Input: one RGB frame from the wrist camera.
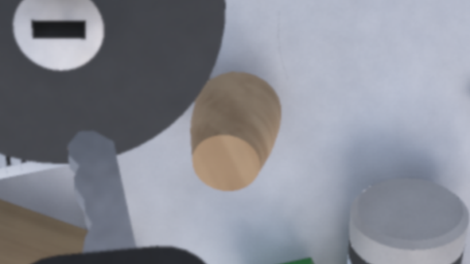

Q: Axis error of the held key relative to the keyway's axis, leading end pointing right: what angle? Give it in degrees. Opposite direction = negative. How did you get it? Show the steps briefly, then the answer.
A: Leading end at (86, 137)
20 mm back along its center line: (102, 229)
If it were straight, that would be at (86, 222)
The difference has a component of 16.3 px right
At about 7.47 px/mm, that's 16.3 / 7.47 = 2.2 mm
Its back end leans asin(2.2 / 20) = 6° that way, so its leading end points left
Final answer: -6
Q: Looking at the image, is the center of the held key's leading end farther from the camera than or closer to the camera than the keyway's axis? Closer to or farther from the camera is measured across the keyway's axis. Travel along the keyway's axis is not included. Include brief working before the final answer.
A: Leading end at (86, 137), keyway at (58, 29)
Gap along the axis ≈ 11.5 mm
Pushed straight in, it lands at (86, 98)
Its miss has a component of 67.2 px farther from the camera
Scale that way ≈ 5.66 px/mm
Offset = 67.2 / 5.66 = 11.9 mm
Final answer: farther
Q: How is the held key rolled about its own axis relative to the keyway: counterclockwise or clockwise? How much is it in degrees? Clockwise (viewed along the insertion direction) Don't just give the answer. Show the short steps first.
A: Across its leading end, its midline runs from (78, 138) to (93, 137)
Matched to the keyway, that would run from (78, 138) to (93, 137)
So it's rolled about 0°
Final answer: 0°
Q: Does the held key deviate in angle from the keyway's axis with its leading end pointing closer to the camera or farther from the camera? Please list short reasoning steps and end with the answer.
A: Leading end at (86, 137)
20 mm back along its center line: (102, 229)
If it were straight, that would be at (86, 222)
The difference has a component of 7.8 px farther from the camera
At about 5.62 px/mm, that's 7.8 / 5.62 = 1.4 mm
Its back end leans asin(1.4 / 20) = 4° that way, so its leading end points closer to the camera
Final answer: closer
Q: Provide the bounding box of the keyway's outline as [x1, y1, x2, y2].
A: [30, 19, 86, 39]
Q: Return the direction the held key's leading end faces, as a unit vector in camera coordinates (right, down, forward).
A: [-0.18, -0.72, 0.67]
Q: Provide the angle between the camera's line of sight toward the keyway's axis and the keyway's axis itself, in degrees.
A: 26
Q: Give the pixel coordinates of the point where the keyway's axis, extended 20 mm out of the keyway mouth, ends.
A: (55, 97)
